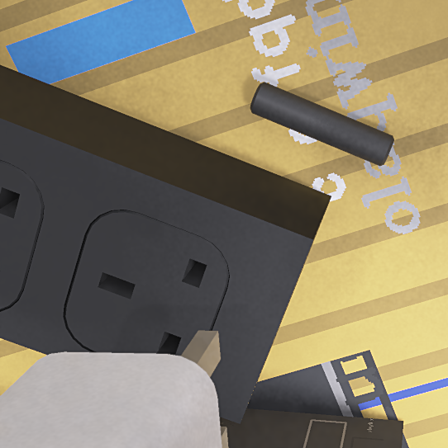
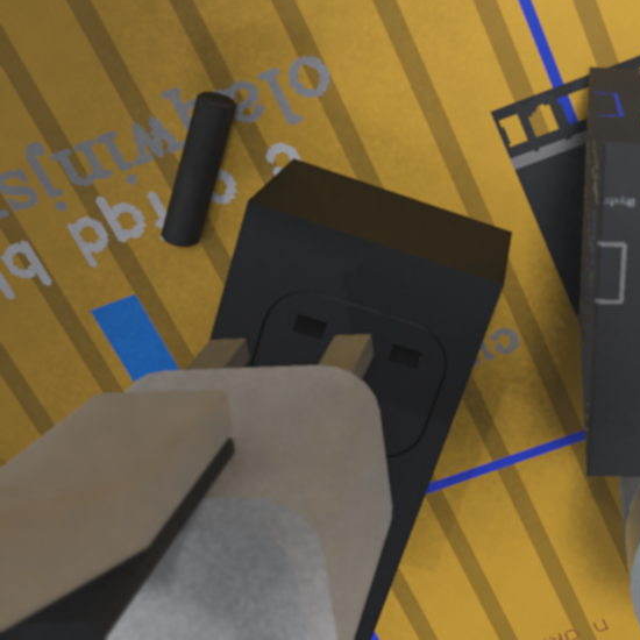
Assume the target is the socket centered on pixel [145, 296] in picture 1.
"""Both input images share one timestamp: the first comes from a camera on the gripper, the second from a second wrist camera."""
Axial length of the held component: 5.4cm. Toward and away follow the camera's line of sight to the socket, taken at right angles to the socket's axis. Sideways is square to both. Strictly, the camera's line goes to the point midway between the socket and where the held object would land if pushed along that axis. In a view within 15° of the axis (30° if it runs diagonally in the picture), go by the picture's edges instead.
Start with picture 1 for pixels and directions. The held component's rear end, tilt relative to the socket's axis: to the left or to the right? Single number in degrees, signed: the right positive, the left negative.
-1.8

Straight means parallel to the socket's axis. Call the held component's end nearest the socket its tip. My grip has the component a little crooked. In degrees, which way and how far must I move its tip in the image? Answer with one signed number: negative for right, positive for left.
1.8°

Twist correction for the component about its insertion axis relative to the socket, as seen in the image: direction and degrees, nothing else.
clockwise 22.7°

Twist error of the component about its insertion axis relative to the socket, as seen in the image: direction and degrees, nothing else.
counterclockwise 22.7°
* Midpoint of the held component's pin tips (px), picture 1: (168, 391)
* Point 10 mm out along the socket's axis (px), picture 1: (130, 314)
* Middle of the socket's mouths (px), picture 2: (346, 377)
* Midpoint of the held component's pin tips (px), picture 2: (300, 392)
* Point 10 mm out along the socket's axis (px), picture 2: (335, 400)
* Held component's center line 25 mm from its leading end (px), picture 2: (250, 479)
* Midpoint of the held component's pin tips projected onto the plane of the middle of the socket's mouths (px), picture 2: (349, 303)
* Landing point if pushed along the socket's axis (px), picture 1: (218, 307)
